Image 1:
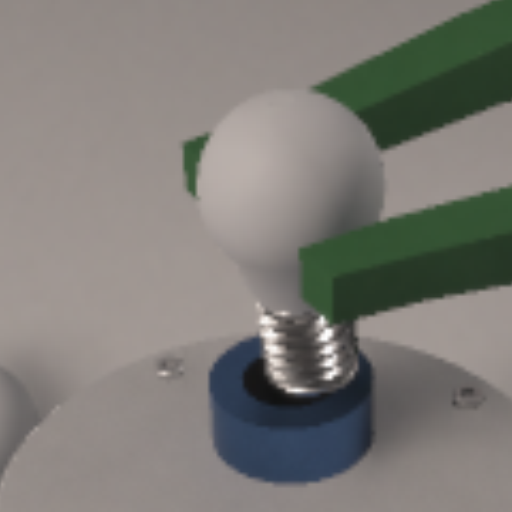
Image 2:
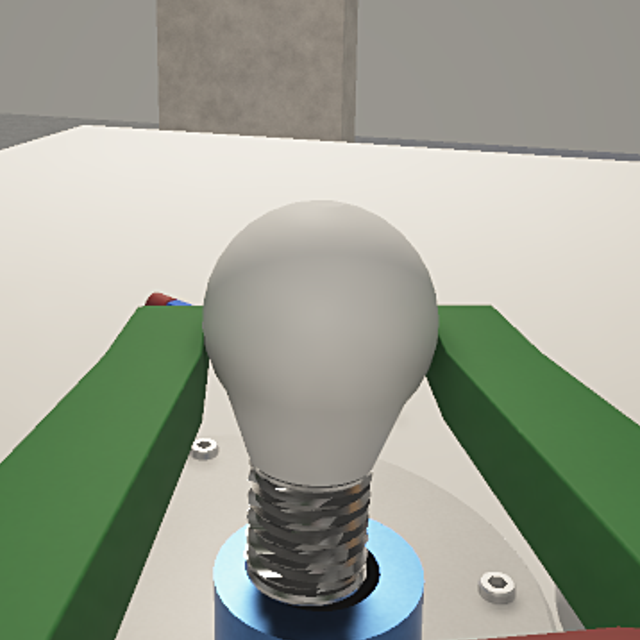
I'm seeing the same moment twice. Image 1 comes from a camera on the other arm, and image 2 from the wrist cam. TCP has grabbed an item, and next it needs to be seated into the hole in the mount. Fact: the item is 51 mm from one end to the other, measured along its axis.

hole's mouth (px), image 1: (291, 377)
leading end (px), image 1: (312, 368)
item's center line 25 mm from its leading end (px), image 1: (298, 246)
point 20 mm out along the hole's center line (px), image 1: (287, 282)
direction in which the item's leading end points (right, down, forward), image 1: [0.10, 0.74, 0.67]
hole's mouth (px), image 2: (318, 568)
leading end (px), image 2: (304, 570)
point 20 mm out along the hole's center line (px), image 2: (320, 439)
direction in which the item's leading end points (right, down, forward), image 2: [-0.05, 0.99, 0.16]
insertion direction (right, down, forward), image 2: [-0.01, 0.98, 0.22]
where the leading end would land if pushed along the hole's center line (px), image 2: (304, 584)
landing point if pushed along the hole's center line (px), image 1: (312, 378)
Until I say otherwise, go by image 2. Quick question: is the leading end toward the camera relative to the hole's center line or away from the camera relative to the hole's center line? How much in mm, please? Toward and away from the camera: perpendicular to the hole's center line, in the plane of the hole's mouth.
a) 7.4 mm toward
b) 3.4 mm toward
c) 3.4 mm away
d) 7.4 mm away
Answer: b
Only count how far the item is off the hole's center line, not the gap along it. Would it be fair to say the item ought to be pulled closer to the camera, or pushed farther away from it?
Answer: pushed
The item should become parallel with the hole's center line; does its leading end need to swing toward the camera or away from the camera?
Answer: away
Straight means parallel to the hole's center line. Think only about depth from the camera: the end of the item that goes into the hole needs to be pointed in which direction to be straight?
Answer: Away from the camera
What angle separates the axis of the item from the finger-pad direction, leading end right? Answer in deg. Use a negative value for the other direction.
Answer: -3
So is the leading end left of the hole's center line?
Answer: yes
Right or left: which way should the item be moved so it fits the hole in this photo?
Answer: right
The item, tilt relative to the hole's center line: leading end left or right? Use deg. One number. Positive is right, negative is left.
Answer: -2
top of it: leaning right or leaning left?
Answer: right
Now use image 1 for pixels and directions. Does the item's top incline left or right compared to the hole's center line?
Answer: left
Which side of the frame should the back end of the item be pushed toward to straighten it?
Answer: Right
